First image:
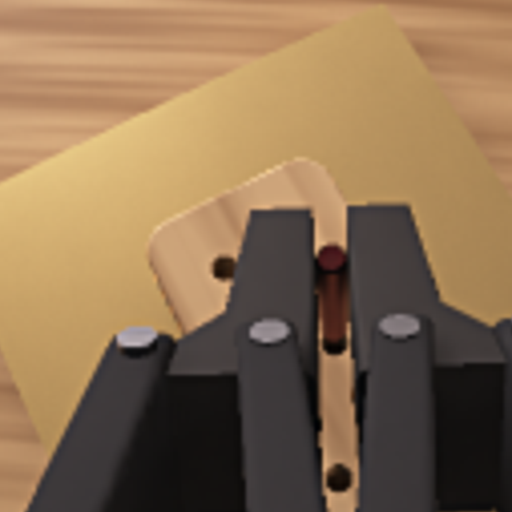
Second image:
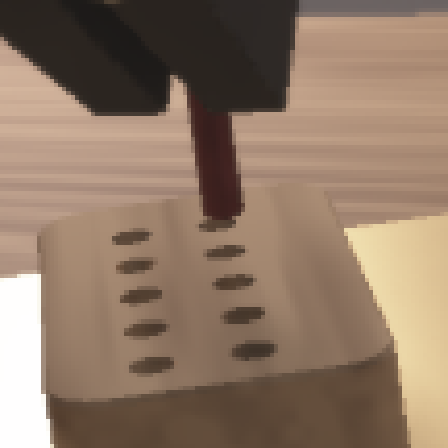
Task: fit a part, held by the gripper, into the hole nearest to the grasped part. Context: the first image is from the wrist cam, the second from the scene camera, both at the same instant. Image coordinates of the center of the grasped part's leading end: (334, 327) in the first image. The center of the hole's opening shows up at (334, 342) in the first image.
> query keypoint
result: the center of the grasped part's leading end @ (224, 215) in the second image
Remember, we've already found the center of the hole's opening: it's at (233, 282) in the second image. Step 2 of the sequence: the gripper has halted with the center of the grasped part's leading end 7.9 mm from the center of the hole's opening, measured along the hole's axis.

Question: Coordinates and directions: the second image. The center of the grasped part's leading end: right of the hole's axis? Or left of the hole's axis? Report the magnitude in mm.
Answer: 0 mm
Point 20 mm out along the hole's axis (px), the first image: (333, 302)
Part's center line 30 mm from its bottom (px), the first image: (331, 259)
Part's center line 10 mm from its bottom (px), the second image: (211, 129)
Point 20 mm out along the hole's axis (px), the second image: (209, 110)
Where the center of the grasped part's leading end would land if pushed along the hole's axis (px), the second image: (233, 282)
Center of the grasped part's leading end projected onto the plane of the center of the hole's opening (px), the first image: (335, 342)
